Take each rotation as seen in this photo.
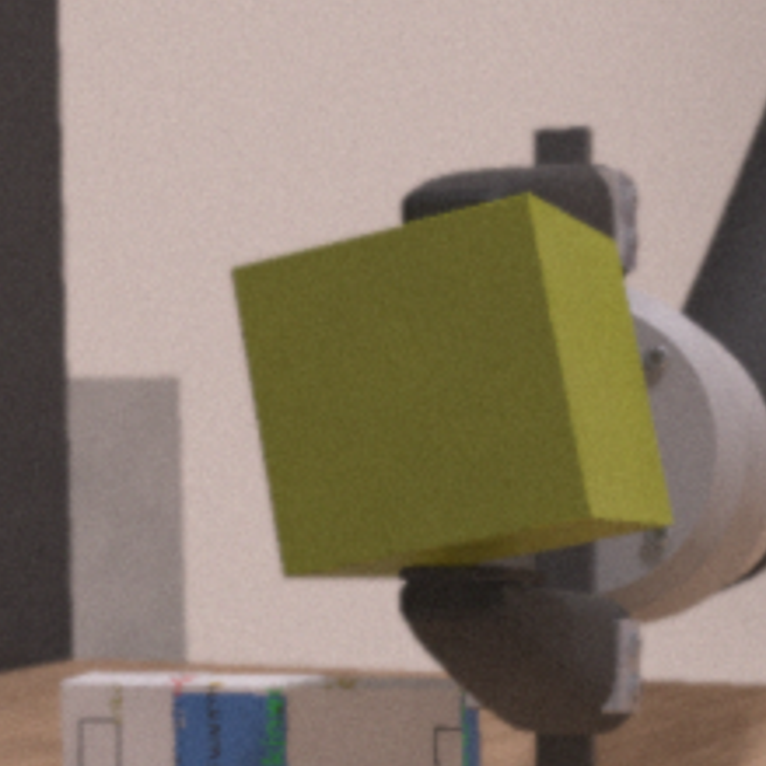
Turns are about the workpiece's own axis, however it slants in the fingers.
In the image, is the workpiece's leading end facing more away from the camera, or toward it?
Toward

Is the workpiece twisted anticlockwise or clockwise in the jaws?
Anticlockwise

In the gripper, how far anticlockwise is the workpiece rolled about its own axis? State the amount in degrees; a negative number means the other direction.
10.6
